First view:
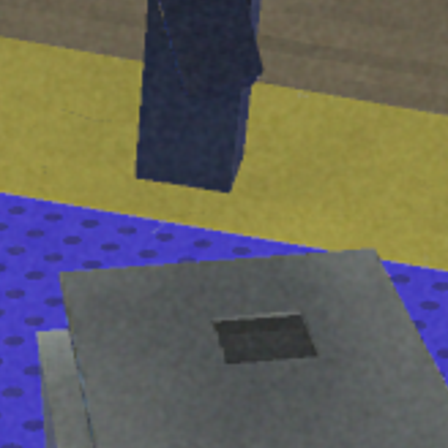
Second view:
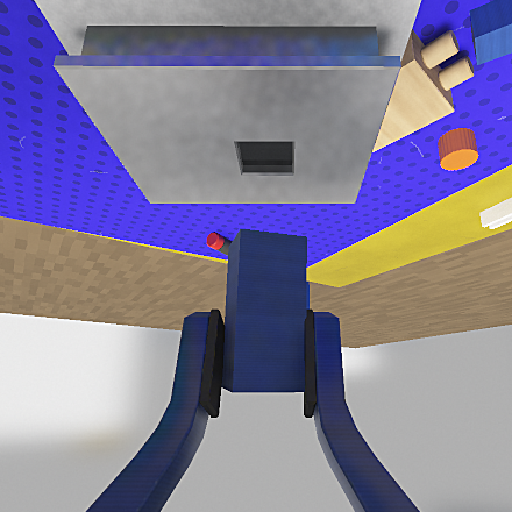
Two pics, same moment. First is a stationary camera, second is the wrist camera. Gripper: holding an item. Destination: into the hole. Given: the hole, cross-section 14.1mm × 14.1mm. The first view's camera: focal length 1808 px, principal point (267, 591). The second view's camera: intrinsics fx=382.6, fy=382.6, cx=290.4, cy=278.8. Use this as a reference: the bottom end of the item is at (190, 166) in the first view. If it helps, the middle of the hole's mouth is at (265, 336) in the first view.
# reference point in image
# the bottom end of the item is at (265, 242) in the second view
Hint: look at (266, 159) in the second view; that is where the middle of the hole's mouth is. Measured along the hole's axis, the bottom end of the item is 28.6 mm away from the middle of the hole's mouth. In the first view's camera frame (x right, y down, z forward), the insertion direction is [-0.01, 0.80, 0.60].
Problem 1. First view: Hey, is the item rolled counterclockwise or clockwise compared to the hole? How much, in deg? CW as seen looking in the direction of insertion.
18 degrees clockwise
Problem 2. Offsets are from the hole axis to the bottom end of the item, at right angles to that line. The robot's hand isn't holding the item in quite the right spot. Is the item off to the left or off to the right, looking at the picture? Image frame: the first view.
It's off to the left.
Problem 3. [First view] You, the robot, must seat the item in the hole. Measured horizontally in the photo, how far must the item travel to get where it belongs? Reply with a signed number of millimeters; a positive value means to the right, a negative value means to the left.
+11.2 mm
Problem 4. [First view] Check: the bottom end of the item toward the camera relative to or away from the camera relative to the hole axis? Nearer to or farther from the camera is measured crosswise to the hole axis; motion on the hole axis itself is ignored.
toward
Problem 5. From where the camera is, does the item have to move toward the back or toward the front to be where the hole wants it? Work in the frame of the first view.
back
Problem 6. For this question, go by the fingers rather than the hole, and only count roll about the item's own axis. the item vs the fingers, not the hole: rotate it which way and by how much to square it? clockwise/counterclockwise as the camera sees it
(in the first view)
counterclockwise, 18°
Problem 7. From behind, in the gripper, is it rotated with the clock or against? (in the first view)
with
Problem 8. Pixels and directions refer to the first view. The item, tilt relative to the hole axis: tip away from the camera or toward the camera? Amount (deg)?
0 degrees
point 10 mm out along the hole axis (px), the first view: (265, 278)
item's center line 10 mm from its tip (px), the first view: (196, 101)
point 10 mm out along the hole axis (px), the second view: (265, 192)
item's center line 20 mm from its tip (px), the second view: (262, 335)
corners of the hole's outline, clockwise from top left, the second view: (236, 142), (292, 142), (292, 174), (242, 174)
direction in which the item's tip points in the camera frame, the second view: [0.02, -0.98, 0.20]
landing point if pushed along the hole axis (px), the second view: (267, 131)
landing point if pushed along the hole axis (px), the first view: (193, 339)
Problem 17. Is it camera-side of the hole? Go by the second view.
Yes.
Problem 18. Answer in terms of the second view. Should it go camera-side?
No.
